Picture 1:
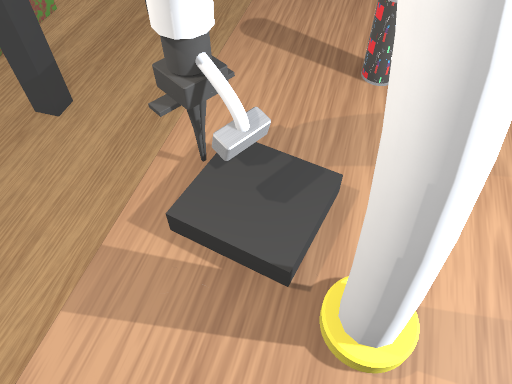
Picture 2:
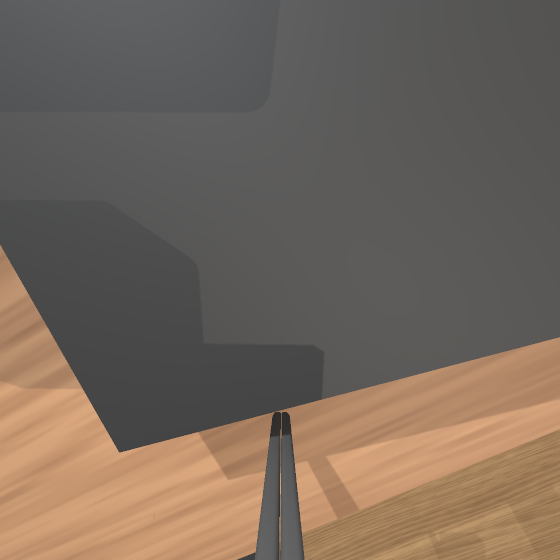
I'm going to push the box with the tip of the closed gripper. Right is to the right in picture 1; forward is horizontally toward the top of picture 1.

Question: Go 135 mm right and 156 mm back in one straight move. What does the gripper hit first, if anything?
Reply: The box
